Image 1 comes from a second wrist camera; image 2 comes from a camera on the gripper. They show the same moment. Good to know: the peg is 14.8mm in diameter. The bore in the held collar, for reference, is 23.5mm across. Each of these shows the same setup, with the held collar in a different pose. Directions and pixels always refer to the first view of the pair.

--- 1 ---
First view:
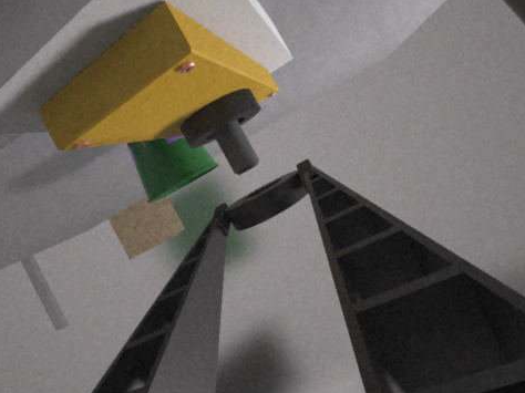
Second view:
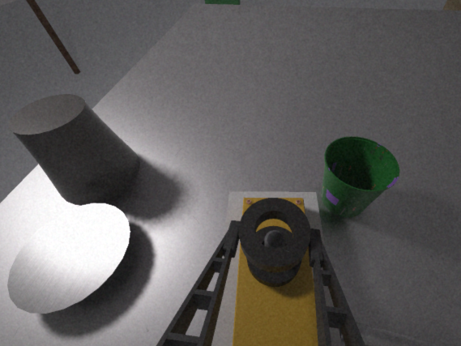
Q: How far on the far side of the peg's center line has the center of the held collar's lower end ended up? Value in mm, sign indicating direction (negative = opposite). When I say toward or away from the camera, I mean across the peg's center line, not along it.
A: -3.1

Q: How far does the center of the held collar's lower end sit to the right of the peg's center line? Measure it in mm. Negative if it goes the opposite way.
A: 0.5

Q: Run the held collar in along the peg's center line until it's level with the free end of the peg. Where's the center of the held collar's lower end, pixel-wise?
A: x=249, y=169

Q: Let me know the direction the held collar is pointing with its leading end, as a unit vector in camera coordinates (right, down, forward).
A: [-0.48, -0.87, 0.05]

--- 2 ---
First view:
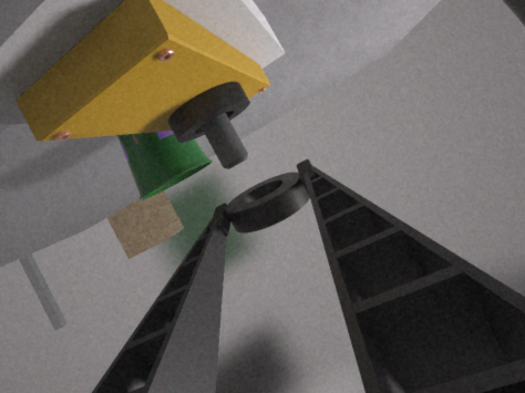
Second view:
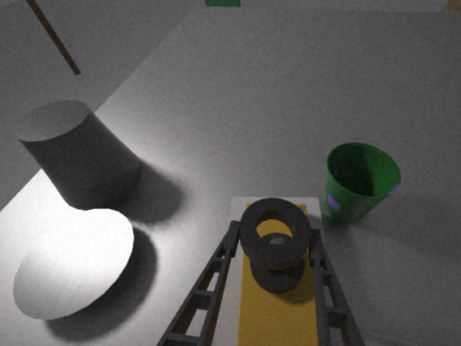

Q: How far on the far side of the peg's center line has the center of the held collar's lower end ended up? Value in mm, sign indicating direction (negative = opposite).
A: -0.9

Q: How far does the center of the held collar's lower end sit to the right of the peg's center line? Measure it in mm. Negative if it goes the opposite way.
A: 4.3

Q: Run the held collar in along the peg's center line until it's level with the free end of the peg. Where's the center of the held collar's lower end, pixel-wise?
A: x=245, y=160

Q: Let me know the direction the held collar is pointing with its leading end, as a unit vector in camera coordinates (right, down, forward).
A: [-0.45, -0.89, -0.10]

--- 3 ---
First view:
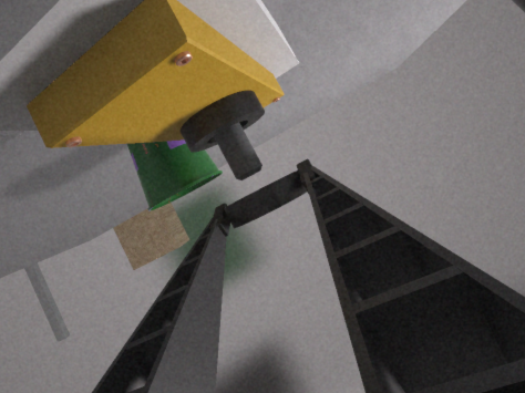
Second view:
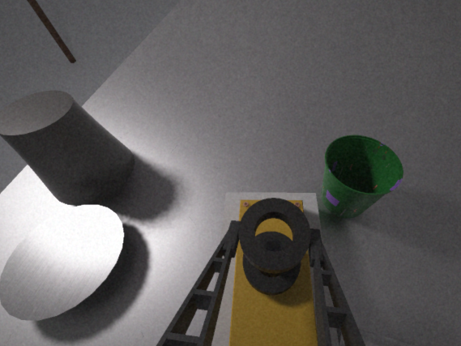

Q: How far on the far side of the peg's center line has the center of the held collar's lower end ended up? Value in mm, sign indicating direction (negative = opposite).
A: 5.0

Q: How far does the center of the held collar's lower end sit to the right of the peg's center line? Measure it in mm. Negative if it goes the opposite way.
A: 0.9

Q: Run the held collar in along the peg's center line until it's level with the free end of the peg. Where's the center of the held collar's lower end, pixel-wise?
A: x=252, y=174

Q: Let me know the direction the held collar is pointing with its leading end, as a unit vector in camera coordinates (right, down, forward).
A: [-0.45, -0.88, 0.14]

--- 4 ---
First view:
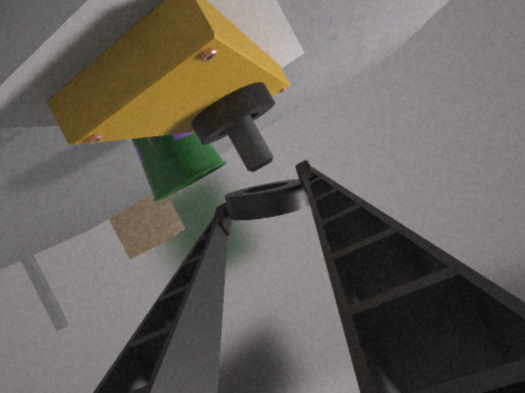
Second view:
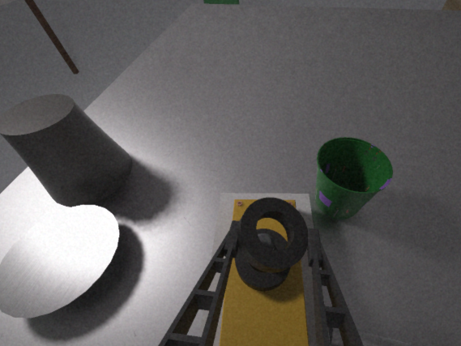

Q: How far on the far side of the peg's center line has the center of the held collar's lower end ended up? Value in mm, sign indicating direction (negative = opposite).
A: 1.8

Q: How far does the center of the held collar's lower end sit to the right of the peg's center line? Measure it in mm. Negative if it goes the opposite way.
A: -3.7

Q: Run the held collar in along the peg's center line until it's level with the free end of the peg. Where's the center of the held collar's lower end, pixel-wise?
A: x=256, y=170

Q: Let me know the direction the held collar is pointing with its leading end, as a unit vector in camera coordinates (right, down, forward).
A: [-0.20, -0.98, 0.01]
